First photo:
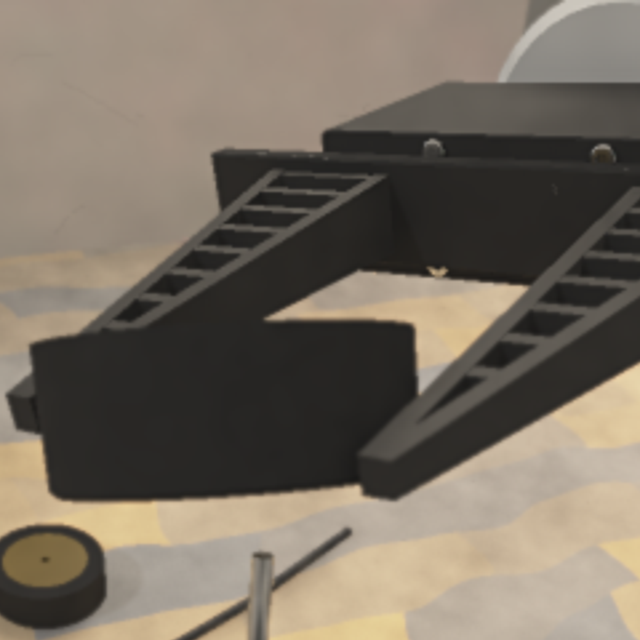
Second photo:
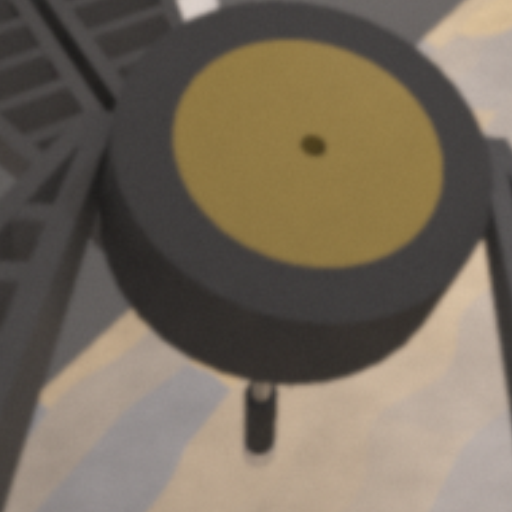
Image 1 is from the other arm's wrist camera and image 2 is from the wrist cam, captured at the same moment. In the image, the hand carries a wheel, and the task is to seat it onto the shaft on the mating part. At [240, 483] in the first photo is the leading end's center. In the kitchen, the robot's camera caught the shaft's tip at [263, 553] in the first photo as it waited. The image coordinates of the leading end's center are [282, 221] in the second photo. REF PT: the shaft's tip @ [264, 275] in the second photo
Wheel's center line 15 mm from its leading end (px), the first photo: [229, 364]
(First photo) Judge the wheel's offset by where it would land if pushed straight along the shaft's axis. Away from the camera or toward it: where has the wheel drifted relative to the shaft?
Toward it
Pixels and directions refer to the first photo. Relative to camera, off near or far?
Near
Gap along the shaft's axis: 9.5 mm
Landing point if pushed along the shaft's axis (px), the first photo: [236, 554]
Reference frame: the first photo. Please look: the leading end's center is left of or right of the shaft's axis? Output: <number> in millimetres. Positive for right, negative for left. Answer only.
-3.5
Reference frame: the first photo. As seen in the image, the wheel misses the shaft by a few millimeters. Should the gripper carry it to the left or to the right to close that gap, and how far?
To the right, 3.5 mm
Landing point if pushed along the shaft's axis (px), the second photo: [280, 256]
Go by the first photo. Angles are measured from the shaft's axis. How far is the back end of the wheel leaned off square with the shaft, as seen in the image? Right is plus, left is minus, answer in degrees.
-9°
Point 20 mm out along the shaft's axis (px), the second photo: [266, 199]
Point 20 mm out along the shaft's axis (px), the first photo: [273, 402]
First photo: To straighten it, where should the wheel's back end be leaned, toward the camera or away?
It should be leaned toward the camera.
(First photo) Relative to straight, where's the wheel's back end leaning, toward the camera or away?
It's leaning away from the camera.
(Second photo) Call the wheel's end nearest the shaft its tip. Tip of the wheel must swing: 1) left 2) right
2
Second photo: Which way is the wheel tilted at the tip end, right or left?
Left
